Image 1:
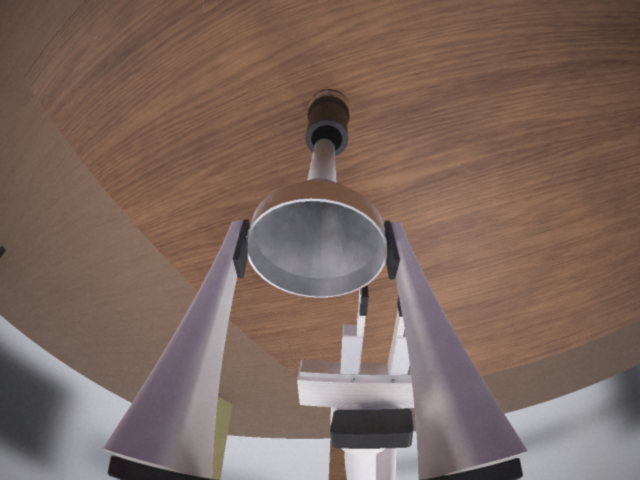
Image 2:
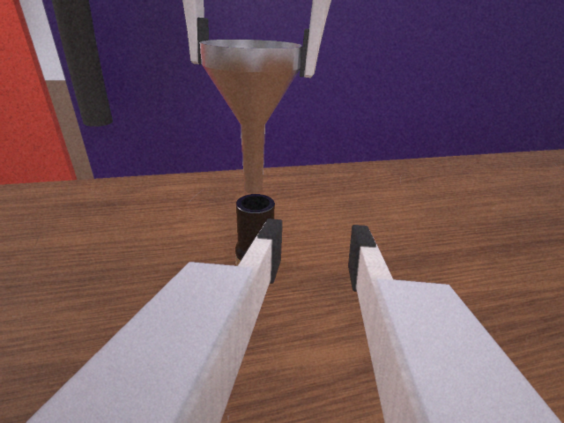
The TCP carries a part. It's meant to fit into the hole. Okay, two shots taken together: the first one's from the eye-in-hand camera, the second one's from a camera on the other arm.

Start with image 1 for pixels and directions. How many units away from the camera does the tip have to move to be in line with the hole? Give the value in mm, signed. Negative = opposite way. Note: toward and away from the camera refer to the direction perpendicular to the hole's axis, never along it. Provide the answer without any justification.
-0.8
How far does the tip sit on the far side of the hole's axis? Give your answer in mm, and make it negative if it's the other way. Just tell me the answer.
0.8
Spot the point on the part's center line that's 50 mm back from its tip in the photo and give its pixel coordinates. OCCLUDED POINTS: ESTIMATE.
(320, 199)
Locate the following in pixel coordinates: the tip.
(324, 147)
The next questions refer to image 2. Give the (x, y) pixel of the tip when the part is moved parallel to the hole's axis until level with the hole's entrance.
(253, 203)
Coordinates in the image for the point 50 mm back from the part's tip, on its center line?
(252, 111)
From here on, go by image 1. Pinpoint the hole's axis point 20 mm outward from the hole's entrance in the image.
(325, 154)
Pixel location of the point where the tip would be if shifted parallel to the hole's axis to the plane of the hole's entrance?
(325, 140)
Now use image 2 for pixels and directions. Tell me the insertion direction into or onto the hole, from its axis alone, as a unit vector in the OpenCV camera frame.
[-0.03, 0.85, 0.52]
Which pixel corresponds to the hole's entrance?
(255, 202)
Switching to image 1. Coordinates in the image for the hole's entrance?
(326, 139)
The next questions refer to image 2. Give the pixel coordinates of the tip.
(253, 189)
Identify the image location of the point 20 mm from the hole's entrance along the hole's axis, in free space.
(255, 175)
